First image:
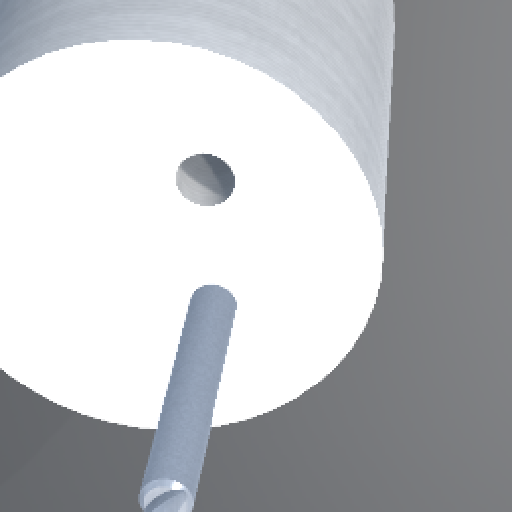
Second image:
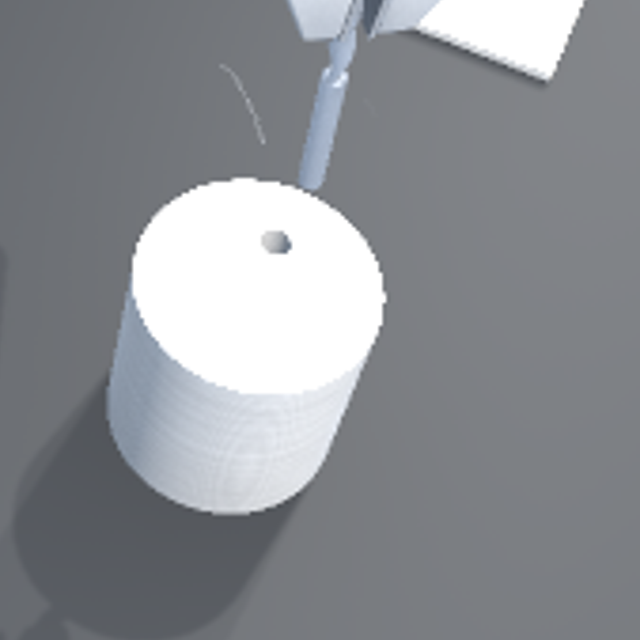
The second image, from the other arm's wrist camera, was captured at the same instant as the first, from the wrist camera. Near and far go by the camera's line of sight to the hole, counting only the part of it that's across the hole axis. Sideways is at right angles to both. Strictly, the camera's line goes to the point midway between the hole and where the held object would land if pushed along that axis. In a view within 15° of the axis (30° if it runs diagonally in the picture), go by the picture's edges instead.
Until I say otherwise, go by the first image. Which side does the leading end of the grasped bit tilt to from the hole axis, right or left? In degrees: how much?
2° right
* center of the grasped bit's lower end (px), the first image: (214, 301)
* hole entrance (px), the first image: (205, 180)
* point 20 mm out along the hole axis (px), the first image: (180, 316)
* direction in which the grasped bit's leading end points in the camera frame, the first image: [0.06, -0.62, 0.78]
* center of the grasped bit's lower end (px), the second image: (310, 181)
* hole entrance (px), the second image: (275, 242)
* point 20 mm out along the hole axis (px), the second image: (298, 170)
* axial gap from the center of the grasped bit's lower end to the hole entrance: 17.2 mm
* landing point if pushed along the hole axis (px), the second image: (290, 243)
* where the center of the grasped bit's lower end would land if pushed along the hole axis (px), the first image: (232, 185)
